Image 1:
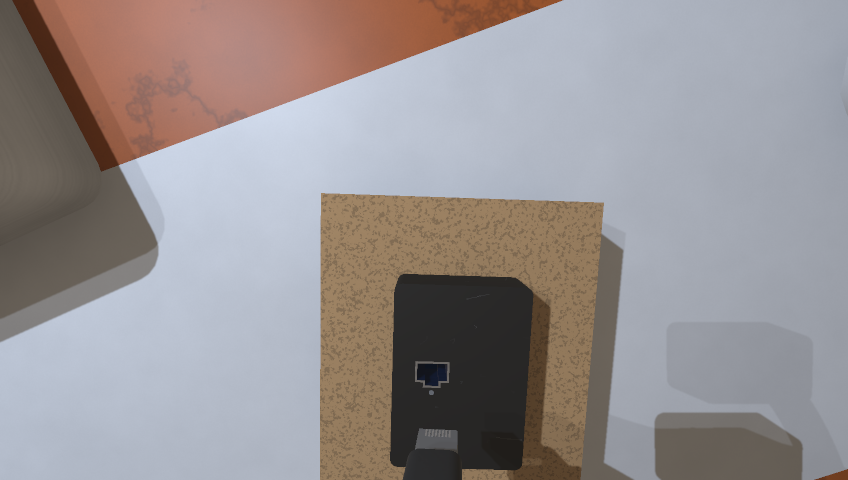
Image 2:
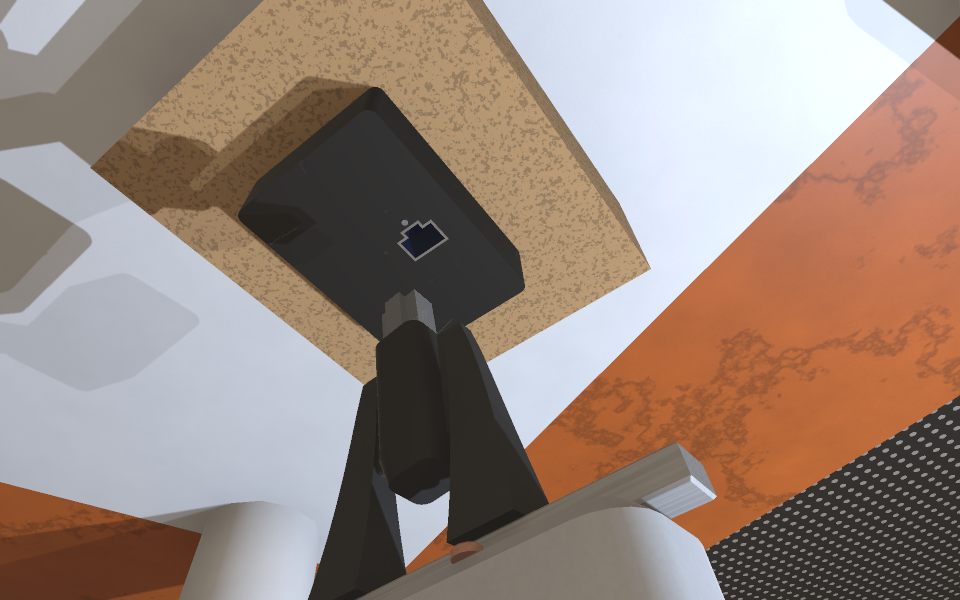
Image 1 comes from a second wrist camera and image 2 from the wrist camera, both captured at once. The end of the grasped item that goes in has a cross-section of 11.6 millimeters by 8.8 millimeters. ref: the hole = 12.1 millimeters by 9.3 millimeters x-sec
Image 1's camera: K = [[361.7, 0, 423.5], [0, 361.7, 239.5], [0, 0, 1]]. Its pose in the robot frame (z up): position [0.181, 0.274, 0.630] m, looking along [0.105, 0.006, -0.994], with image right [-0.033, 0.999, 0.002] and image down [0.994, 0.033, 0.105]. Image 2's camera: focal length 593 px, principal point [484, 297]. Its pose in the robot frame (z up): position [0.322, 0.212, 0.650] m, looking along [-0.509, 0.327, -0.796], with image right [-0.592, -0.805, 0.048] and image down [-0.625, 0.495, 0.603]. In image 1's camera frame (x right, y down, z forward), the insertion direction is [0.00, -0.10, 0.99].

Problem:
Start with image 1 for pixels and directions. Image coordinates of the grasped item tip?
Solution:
[438, 439]

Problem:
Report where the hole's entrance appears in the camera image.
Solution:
[432, 372]

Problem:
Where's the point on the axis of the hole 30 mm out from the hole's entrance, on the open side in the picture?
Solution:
[434, 415]

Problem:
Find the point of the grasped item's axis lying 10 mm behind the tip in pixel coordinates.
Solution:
[436, 460]

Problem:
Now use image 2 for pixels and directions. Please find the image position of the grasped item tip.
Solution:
[406, 308]

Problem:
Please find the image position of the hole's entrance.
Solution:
[422, 240]

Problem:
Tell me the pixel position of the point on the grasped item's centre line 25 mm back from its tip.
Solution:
[413, 374]

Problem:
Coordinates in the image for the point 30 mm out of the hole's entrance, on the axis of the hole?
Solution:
[419, 298]

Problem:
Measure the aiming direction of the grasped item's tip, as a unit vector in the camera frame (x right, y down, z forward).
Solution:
[-0.17, -0.58, 0.79]

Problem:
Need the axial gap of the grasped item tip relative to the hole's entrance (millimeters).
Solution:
36.9

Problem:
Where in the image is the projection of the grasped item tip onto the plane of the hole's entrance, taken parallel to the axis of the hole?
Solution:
[413, 235]

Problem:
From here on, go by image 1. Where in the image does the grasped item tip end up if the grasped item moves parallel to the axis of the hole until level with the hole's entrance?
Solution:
[434, 380]

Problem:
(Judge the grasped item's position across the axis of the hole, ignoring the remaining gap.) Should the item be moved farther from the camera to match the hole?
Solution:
No

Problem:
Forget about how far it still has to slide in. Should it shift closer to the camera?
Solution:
Yes

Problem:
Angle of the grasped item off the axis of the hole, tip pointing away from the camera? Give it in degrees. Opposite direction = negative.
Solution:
4

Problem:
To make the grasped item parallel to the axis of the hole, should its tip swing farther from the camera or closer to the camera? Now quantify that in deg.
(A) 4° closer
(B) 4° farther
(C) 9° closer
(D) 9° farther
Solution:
A

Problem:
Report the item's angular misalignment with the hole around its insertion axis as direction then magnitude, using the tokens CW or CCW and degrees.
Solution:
CCW 3

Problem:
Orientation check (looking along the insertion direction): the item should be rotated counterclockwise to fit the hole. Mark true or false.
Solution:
False

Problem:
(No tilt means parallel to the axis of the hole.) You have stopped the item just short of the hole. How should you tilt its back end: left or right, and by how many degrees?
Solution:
Right, 6°

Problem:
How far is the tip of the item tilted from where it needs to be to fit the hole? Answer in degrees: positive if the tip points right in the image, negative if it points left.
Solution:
+6°

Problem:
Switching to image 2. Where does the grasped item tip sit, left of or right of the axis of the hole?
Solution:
Left

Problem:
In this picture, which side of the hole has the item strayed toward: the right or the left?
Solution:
It has strayed toward the left.

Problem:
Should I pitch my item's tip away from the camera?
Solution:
No.

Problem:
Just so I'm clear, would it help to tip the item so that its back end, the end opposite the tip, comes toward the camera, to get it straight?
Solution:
No
